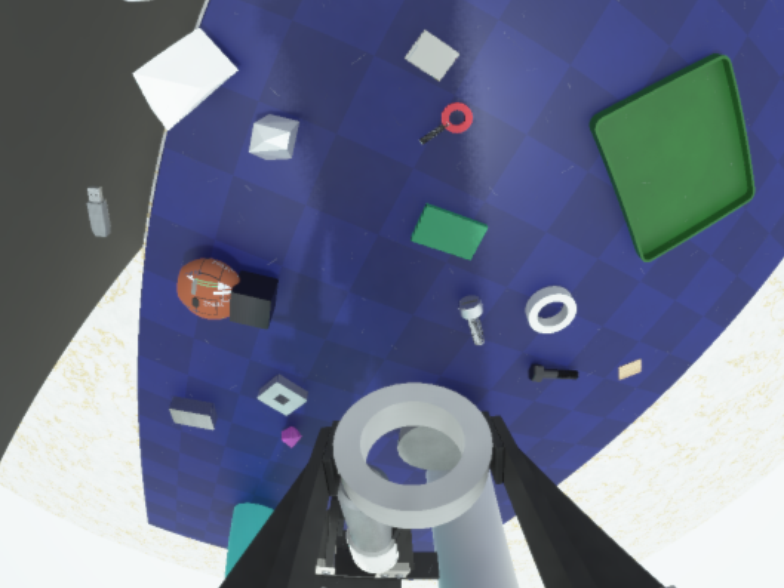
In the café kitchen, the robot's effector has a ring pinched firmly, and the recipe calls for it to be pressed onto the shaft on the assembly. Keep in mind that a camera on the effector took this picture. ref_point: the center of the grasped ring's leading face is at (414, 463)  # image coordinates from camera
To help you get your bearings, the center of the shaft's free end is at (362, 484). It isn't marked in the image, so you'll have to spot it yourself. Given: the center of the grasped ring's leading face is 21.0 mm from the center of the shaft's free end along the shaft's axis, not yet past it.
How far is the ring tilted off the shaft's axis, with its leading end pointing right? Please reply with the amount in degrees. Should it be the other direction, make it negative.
4
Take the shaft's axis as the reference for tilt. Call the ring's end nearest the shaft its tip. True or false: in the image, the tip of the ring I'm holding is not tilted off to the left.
True
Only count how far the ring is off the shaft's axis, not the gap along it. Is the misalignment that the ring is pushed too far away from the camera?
No
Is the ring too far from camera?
No
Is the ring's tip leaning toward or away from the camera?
It's leaning toward the camera.
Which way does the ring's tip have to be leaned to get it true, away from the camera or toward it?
Away
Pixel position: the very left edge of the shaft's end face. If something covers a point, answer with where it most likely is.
(341, 484)
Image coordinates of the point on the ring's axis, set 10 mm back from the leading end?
(412, 444)
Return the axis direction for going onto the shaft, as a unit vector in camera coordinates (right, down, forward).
[-0.08, 0.81, 0.59]
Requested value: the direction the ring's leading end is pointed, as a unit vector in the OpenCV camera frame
[-0.01, 0.85, 0.52]
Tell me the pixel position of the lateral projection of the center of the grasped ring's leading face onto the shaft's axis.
(357, 455)
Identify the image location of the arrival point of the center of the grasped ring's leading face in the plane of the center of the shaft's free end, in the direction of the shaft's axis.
(412, 491)
